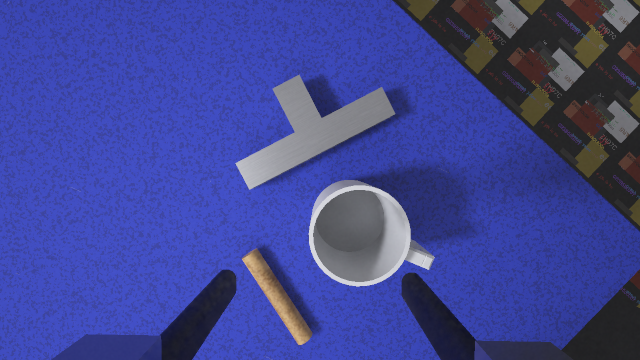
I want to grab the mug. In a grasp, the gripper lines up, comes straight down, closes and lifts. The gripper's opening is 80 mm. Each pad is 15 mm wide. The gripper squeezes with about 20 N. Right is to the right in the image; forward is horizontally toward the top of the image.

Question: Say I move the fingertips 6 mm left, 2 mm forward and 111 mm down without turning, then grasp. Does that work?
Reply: Yes
